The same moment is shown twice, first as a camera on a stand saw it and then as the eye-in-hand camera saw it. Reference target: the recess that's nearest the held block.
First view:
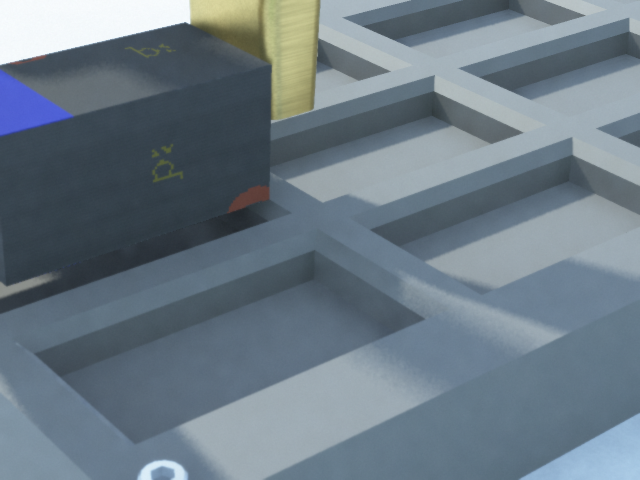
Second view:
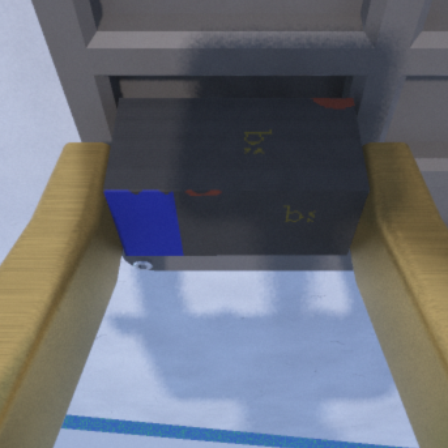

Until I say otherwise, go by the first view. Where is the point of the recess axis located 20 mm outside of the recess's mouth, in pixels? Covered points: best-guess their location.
(91, 94)
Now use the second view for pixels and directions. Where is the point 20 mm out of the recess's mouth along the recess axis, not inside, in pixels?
(230, 210)
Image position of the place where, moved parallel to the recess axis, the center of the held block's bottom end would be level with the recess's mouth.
(236, 130)
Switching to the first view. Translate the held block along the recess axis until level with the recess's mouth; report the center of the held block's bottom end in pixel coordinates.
(106, 223)
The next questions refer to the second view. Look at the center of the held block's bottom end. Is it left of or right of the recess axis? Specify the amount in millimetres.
Right, 1 mm
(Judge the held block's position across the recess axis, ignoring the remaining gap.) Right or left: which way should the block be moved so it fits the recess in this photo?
left
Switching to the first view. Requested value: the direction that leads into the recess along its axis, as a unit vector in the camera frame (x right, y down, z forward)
[-0.03, 0.88, 0.48]
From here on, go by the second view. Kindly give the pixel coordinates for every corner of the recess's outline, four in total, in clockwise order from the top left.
(106, 83), (354, 83), (335, 165), (128, 165)
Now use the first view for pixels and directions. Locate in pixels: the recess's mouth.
(98, 223)
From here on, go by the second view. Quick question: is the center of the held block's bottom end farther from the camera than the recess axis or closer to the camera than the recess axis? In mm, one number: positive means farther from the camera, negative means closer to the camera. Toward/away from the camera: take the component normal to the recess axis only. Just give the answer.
1
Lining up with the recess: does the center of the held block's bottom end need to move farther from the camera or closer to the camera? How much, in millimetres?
Closer, 1 mm
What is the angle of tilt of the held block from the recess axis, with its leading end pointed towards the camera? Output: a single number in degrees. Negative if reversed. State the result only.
0
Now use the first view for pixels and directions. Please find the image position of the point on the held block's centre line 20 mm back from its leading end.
(99, 81)
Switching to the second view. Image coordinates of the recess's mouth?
(231, 128)
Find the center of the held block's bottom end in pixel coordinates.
(236, 136)
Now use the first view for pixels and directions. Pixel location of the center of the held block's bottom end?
(105, 212)
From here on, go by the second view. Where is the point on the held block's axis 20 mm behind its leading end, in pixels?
(236, 220)
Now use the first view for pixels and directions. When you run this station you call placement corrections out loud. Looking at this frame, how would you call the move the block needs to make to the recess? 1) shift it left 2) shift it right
1
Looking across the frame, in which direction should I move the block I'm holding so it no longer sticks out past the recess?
To the left.
